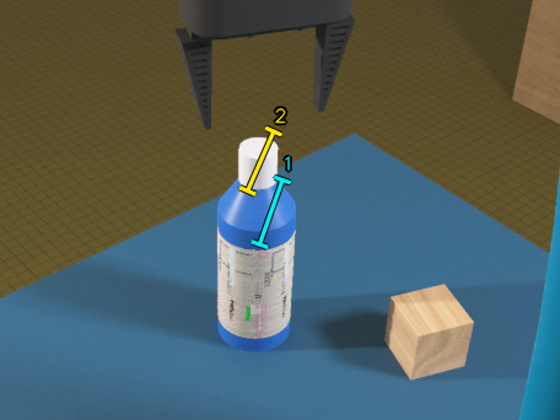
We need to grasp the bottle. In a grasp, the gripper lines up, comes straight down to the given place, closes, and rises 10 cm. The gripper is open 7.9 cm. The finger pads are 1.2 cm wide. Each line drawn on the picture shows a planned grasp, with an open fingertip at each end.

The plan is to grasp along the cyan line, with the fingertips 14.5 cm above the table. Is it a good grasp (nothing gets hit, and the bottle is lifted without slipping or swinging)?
No.
